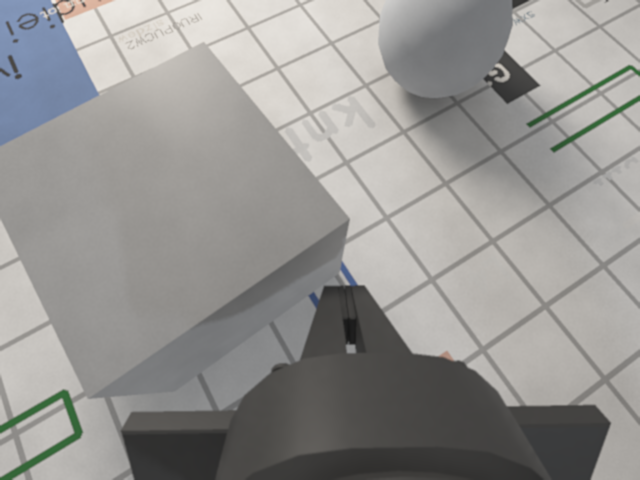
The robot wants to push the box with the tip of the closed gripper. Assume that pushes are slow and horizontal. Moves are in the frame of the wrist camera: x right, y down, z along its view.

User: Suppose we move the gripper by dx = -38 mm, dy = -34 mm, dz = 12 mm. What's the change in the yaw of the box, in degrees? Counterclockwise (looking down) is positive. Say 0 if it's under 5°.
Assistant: 13
